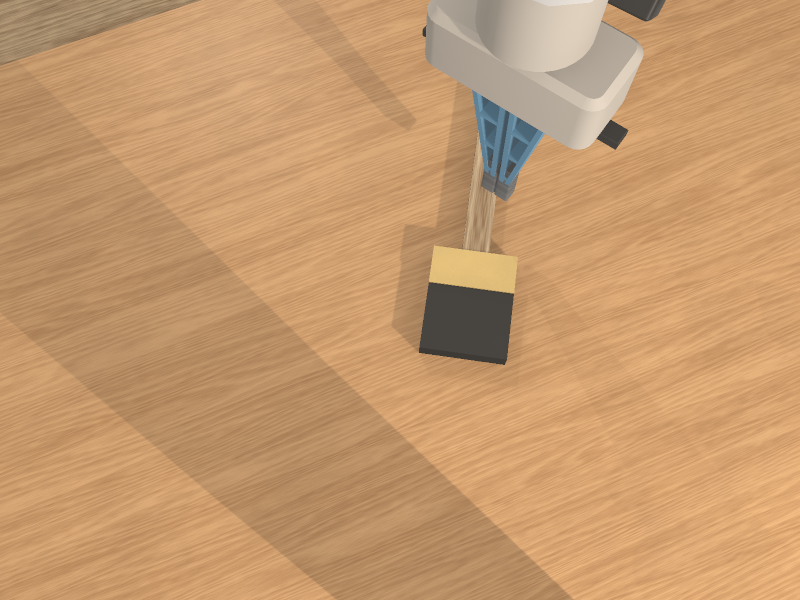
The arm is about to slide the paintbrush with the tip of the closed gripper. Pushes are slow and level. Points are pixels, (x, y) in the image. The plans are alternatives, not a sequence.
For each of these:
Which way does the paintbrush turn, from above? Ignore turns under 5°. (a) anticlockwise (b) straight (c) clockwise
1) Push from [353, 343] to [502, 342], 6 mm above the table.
a
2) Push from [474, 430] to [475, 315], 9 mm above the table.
b
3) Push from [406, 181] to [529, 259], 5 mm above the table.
c
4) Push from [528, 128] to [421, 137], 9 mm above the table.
a
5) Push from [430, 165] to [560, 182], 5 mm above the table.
c
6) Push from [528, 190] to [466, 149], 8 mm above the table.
a
